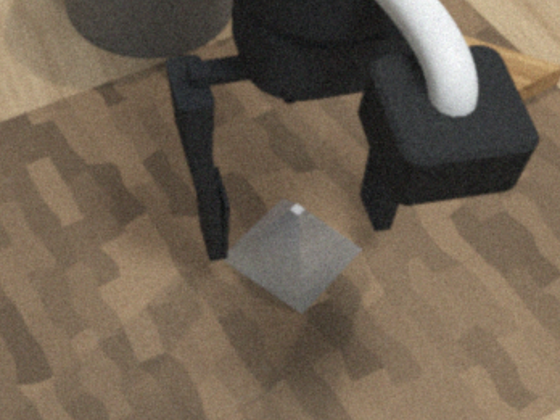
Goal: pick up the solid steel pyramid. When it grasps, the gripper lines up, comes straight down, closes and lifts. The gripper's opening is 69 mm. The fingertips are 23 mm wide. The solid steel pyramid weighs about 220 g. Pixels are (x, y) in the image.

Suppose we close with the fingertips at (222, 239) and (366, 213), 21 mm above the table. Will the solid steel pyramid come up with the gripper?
No
